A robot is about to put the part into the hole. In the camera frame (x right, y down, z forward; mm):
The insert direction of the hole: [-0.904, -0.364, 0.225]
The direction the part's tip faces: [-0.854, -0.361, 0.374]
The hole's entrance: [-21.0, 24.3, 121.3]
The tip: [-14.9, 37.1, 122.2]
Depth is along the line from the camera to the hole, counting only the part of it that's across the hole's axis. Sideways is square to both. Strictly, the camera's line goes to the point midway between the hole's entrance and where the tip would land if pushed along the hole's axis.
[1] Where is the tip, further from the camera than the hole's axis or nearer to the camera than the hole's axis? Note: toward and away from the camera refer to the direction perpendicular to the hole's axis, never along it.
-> Further

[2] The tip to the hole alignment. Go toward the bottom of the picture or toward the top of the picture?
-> Up

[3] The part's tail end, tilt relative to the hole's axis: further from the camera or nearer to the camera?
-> Nearer

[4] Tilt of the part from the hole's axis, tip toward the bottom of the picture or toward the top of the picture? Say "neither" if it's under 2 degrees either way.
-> Up
